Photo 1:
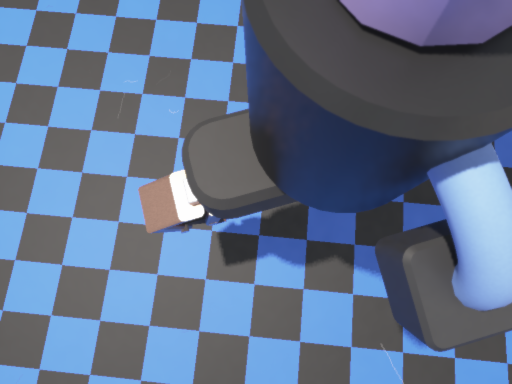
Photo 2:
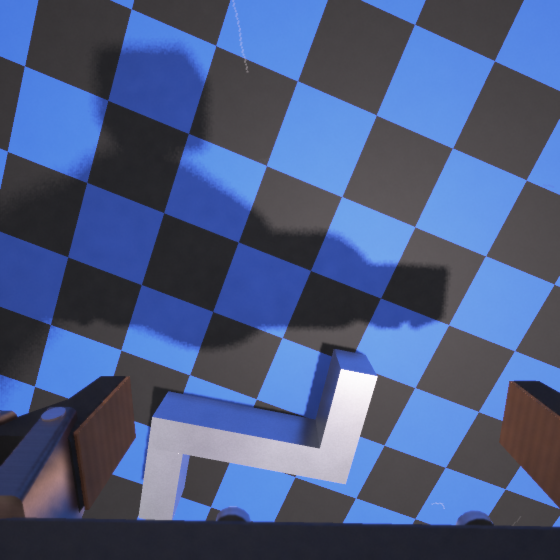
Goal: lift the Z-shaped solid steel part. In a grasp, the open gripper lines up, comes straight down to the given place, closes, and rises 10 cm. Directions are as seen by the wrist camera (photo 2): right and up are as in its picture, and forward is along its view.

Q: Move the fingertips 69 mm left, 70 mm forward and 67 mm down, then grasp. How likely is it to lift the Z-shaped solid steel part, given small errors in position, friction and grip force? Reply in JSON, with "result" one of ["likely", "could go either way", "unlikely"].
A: {"result": "could go either way"}
